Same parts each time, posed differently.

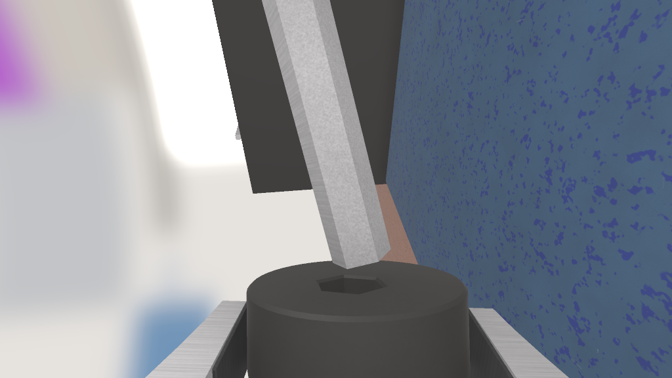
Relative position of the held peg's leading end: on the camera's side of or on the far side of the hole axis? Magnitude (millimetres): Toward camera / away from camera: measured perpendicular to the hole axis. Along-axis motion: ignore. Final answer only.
0.7 mm to the far side
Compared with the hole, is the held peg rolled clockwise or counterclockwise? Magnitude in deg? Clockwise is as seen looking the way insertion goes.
18° counterclockwise
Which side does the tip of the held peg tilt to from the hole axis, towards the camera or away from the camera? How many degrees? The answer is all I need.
9° away
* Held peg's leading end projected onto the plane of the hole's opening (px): [362, 282]
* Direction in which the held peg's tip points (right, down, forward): [0.25, 0.96, 0.12]
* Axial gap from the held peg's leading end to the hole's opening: 7.1 mm

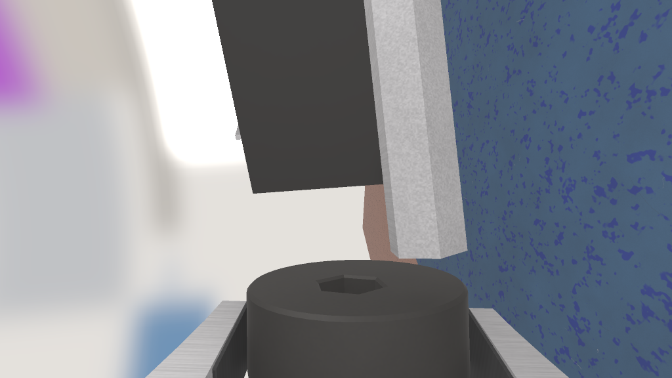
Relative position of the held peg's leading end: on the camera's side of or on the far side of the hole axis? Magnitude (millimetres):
15.9 mm to the camera's side
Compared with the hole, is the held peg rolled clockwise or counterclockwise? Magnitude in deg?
7° clockwise
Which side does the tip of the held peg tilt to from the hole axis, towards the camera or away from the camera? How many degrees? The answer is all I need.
2° away
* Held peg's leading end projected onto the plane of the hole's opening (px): [428, 304]
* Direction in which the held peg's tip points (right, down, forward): [0.11, 0.99, 0.00]
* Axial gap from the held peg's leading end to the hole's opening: 11.3 mm

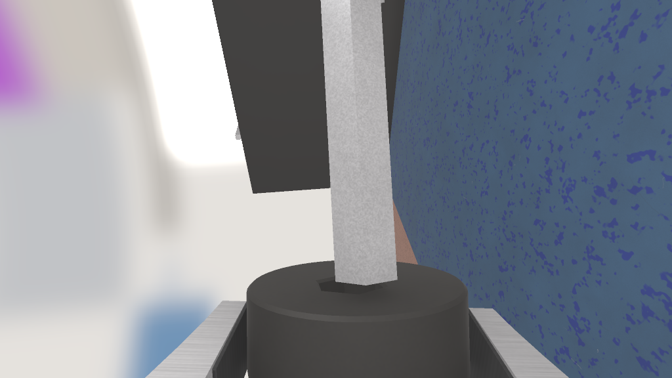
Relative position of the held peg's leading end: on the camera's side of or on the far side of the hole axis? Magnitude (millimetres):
9.3 mm to the camera's side
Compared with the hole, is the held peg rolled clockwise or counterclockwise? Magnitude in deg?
15° clockwise
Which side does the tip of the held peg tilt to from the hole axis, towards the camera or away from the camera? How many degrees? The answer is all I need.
0°
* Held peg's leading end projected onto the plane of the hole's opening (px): [366, 293]
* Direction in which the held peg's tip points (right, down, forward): [0.05, 1.00, -0.04]
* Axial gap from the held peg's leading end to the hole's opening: 4.0 mm

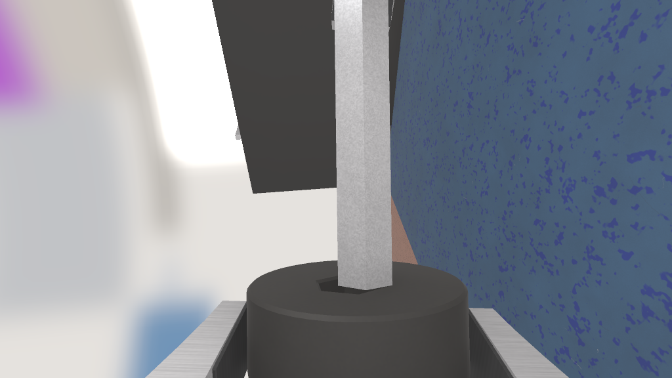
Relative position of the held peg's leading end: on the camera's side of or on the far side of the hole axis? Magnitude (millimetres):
1.0 mm to the far side
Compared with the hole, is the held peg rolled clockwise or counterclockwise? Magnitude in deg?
10° clockwise
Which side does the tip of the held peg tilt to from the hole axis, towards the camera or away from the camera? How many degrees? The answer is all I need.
1° away
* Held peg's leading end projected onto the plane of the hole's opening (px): [364, 282]
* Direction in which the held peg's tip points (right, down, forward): [0.01, 1.00, -0.01]
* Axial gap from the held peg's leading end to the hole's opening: 0.3 mm

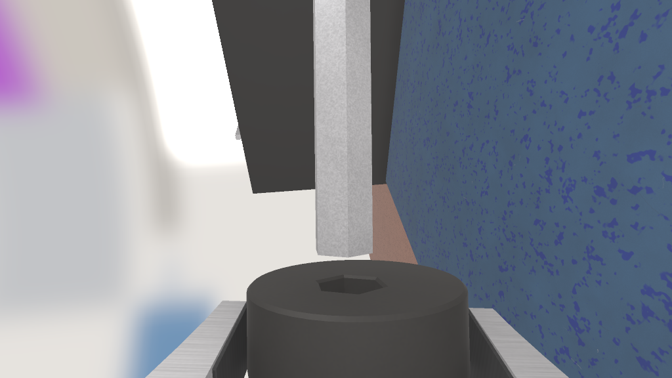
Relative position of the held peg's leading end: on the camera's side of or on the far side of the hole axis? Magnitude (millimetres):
1.6 mm to the camera's side
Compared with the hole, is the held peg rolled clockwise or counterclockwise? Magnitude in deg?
2° clockwise
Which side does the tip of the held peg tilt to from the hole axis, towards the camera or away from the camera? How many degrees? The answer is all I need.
2° away
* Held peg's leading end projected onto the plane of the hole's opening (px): [343, 284]
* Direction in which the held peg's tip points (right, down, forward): [0.01, 1.00, 0.01]
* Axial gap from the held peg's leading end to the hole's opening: 8.9 mm

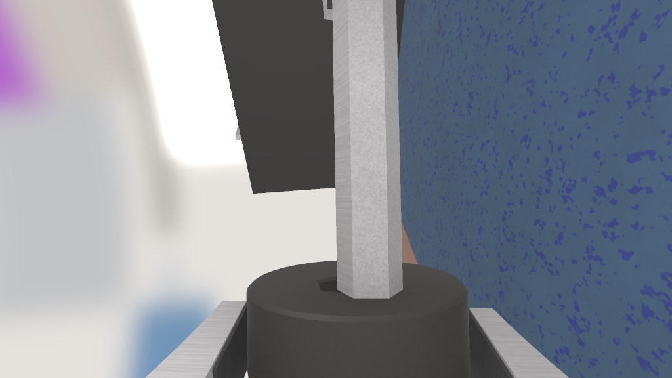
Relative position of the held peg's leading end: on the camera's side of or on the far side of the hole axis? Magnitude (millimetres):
6.5 mm to the camera's side
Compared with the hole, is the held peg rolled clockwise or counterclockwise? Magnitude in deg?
18° counterclockwise
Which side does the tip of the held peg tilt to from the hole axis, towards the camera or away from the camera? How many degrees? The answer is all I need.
0°
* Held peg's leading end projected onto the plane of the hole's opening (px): [369, 290]
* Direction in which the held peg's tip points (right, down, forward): [0.02, 1.00, -0.03]
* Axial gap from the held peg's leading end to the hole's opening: 0.2 mm

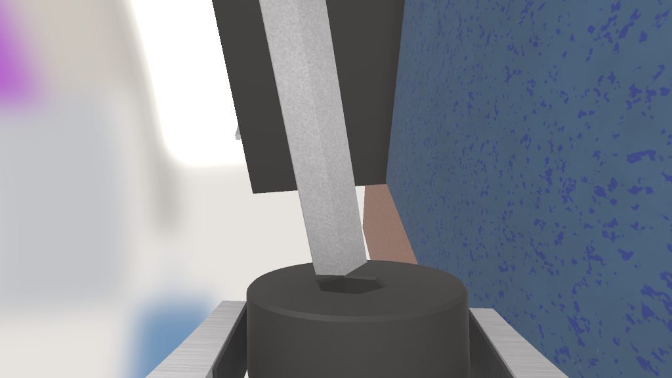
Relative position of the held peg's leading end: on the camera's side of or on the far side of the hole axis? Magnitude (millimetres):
2.4 mm to the far side
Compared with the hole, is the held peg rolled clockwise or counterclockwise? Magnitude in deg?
1° counterclockwise
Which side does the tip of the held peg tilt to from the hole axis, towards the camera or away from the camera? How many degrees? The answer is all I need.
16° away
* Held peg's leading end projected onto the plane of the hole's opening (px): [339, 281]
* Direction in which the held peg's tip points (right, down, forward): [0.17, 0.96, 0.24]
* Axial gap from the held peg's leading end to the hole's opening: 5.3 mm

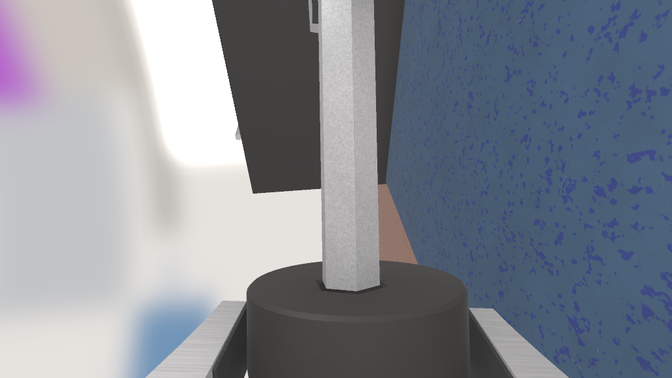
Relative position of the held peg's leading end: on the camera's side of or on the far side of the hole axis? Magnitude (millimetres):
0.0 mm
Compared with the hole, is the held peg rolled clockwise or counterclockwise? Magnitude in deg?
0°
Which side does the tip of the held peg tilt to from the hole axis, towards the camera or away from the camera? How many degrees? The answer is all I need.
0°
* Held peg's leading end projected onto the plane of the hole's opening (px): [350, 283]
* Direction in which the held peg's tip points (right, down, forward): [0.02, 1.00, -0.03]
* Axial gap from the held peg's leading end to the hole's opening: 0.1 mm
